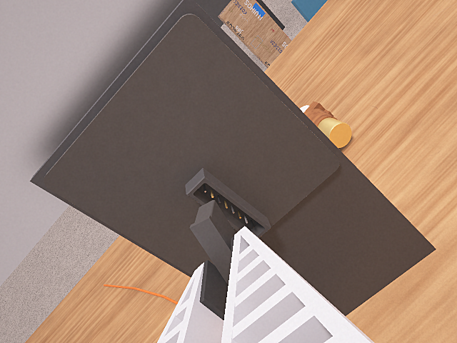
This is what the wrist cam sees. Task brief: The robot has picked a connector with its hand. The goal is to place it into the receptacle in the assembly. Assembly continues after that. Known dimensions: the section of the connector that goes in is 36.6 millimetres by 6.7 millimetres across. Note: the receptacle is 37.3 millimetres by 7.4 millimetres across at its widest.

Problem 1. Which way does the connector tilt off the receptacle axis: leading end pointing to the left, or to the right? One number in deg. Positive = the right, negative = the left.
9
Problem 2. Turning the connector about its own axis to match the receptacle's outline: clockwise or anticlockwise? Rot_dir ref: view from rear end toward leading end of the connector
anticlockwise
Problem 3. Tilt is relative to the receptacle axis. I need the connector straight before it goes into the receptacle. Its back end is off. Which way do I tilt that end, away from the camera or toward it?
Away from the camera.
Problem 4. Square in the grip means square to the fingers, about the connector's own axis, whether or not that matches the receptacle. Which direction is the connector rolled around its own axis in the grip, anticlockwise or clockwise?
clockwise
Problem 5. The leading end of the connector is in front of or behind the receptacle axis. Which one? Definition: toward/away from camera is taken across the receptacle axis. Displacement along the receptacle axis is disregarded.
in front
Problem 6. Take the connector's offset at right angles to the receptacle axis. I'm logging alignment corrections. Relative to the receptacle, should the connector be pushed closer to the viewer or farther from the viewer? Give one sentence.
It should be pushed farther from the viewer.
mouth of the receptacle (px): (230, 212)
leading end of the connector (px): (232, 243)
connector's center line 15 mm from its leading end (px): (230, 266)
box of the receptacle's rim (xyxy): [192, 182, 265, 239]
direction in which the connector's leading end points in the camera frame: [0.05, -0.33, 0.94]
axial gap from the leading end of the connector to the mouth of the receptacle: 24 mm
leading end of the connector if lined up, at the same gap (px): (240, 249)
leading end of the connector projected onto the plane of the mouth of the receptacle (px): (223, 206)
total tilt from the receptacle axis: 15°
